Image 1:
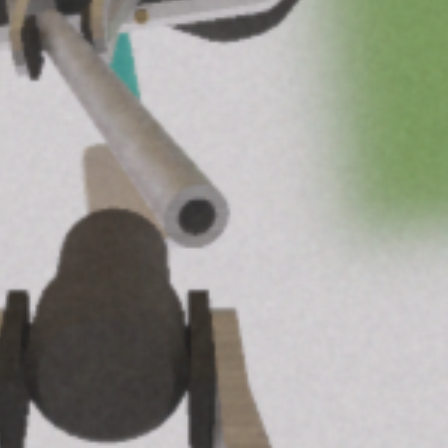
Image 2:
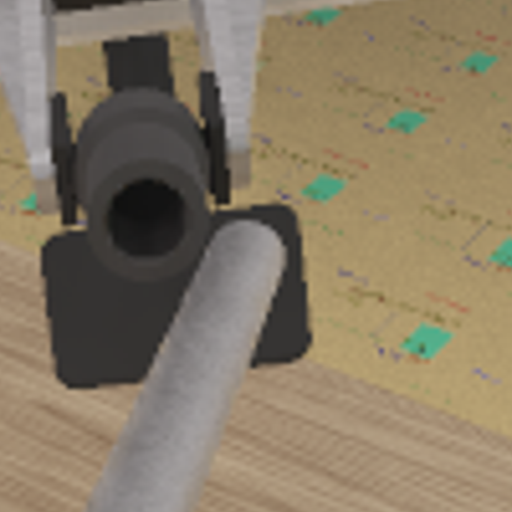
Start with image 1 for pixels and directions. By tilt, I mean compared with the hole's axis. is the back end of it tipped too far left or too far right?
left
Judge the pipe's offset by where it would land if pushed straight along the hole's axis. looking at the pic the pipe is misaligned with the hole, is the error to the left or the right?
to the right
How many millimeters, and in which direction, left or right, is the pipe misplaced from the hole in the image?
11.3 mm, right
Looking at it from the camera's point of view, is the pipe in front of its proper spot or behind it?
front
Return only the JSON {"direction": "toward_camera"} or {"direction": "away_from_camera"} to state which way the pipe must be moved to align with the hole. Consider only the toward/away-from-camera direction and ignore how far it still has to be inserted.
{"direction": "away_from_camera"}
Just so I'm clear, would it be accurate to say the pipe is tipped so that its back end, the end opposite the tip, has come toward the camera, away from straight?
Yes
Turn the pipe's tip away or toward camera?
toward
